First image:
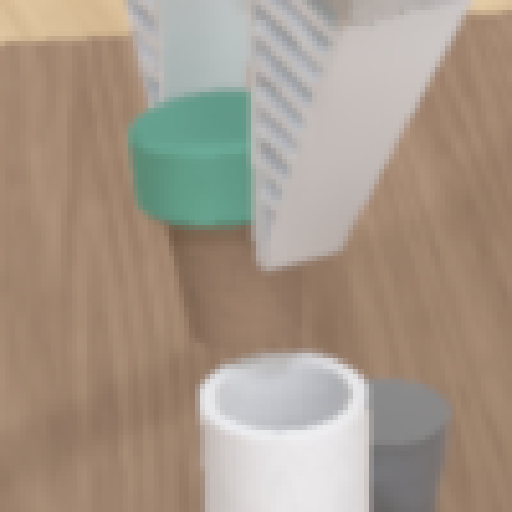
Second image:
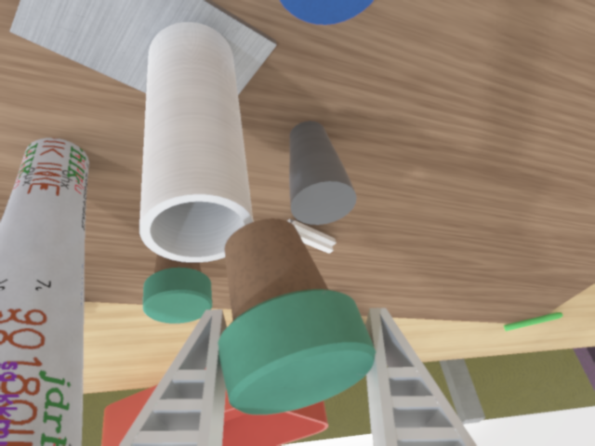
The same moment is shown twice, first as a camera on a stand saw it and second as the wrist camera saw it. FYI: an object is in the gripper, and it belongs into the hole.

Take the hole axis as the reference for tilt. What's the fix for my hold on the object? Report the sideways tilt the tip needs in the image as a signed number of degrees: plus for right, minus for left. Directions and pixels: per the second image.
8°
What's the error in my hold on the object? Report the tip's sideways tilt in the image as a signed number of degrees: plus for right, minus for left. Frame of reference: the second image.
-8°
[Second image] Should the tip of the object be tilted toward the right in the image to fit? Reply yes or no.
yes
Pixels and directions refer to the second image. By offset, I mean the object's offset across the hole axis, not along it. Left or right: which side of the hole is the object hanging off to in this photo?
right
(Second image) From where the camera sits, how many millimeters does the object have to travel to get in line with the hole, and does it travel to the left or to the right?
14.0 mm, to the left
